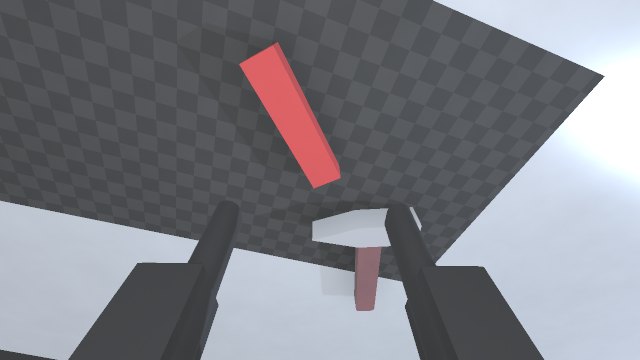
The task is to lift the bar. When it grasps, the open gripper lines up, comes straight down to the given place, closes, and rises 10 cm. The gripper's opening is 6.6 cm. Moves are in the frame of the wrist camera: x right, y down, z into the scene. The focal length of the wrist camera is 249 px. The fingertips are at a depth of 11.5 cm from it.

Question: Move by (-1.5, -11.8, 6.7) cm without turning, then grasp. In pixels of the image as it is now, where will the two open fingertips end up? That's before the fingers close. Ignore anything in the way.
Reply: (249, 38) and (340, 41)

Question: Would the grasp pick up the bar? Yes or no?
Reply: No
